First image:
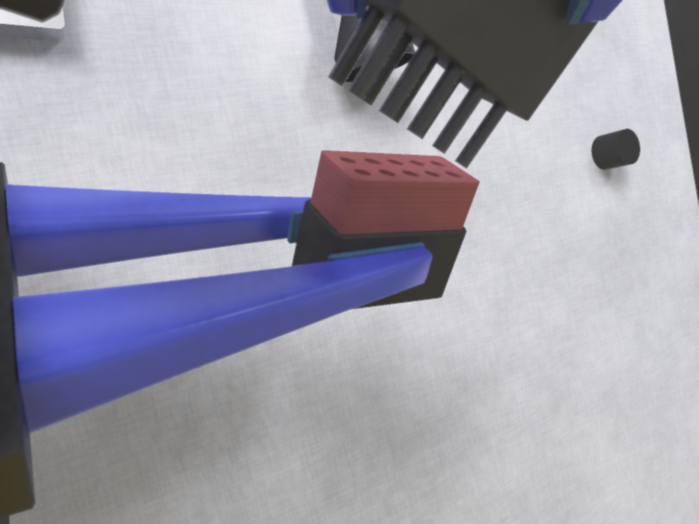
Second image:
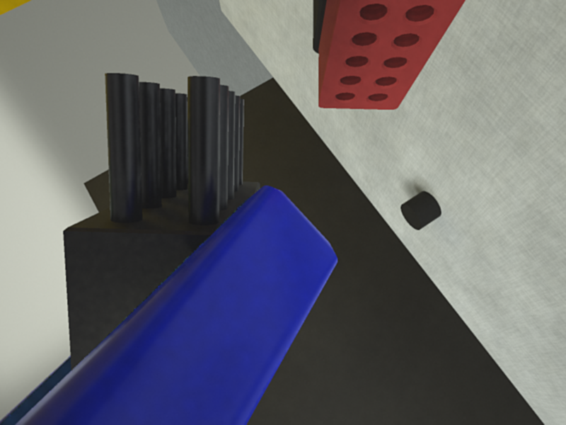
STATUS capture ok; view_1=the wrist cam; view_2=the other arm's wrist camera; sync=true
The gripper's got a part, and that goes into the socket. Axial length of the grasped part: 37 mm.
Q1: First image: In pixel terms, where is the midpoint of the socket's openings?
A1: [402, 166]
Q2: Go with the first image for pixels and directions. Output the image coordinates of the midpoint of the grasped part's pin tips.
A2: [402, 126]
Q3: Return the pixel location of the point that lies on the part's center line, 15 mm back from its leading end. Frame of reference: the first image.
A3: [445, 58]
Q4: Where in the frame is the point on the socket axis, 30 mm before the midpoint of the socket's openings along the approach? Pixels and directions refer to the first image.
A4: [434, 58]
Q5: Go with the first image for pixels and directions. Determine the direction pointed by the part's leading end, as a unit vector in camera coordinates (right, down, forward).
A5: [-0.53, 0.81, 0.25]
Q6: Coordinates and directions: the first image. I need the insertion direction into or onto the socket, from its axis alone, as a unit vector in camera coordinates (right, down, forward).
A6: [-0.23, 0.85, 0.48]
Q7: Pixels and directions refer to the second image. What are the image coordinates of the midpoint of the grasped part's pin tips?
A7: [193, 90]
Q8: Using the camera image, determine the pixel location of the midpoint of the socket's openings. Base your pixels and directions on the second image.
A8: [376, 63]
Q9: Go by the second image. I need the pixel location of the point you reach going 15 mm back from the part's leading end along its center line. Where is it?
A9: [193, 200]
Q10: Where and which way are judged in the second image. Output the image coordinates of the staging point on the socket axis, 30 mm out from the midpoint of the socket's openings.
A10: [379, 205]
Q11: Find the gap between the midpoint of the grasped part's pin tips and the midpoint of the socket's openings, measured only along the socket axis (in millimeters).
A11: 21
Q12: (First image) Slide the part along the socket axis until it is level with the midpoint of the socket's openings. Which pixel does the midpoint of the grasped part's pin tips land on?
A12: [375, 220]
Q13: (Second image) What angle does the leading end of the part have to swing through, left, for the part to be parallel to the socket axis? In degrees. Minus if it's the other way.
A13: 2
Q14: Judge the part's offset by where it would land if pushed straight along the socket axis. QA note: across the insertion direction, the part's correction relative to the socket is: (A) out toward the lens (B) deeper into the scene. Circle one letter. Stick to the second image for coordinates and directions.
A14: B
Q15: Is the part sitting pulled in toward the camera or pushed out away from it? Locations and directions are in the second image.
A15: Pulled in toward the camera, 30 mm.
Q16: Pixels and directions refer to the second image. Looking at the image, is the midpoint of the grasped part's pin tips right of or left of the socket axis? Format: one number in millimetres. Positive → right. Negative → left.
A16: -30
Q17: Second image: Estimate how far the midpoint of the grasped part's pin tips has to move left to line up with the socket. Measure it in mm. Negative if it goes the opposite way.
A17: -30
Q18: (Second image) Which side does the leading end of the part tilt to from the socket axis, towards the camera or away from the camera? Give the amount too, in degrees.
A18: 22° towards
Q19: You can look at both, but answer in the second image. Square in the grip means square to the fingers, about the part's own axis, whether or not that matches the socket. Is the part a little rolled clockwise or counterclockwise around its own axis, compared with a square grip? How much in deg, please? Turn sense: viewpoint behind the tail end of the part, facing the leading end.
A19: 34° counterclockwise
